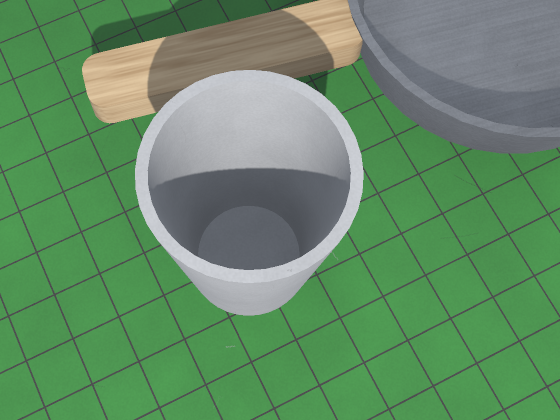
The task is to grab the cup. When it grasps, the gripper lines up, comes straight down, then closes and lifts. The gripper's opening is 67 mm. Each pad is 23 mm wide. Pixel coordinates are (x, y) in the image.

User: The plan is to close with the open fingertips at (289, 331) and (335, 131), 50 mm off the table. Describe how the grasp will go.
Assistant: It's held firmly, and lifts cleanly.
